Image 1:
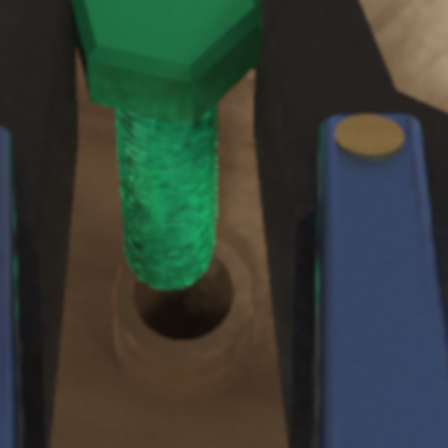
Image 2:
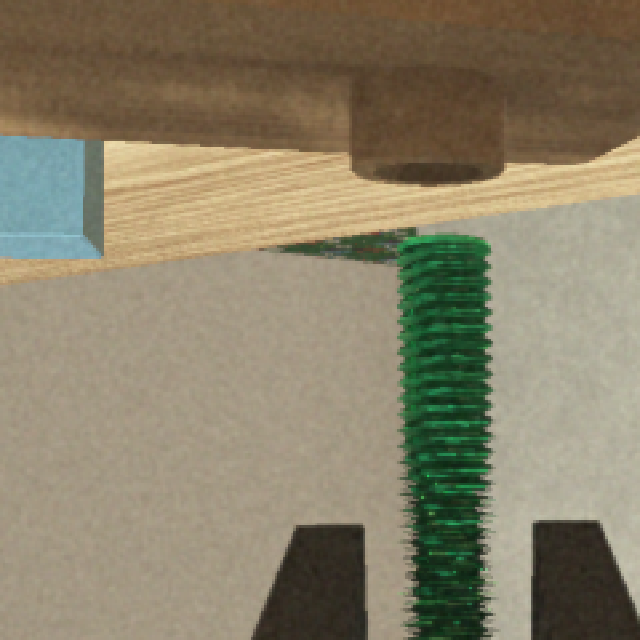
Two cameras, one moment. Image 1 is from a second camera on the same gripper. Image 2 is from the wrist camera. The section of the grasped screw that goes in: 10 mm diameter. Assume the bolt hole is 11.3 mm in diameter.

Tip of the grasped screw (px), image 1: (169, 247)
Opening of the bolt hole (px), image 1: (183, 292)
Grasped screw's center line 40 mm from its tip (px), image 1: (165, 50)
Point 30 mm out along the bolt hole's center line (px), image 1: (184, 134)
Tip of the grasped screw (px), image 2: (443, 244)
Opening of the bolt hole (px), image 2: (428, 173)
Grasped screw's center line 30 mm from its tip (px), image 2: (448, 537)
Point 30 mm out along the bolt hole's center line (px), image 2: (430, 465)
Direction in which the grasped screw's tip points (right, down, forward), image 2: [-0.03, -0.98, 0.18]
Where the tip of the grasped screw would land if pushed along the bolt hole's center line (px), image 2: (443, 175)
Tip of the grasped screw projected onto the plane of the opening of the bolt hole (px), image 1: (169, 282)

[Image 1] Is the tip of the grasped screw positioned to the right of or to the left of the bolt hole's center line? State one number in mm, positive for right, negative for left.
-2

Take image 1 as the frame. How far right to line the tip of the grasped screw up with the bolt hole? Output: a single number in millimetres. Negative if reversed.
2

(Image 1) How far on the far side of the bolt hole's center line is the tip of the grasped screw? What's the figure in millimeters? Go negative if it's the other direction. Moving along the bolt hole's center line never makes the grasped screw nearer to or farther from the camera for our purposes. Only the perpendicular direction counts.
1

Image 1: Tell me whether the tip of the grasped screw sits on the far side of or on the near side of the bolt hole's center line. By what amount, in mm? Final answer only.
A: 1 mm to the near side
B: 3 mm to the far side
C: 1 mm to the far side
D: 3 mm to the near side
C

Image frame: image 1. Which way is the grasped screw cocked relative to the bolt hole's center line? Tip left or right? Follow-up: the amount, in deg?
0°

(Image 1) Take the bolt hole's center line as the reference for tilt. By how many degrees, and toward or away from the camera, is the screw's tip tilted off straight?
6 degrees, away from the camera.
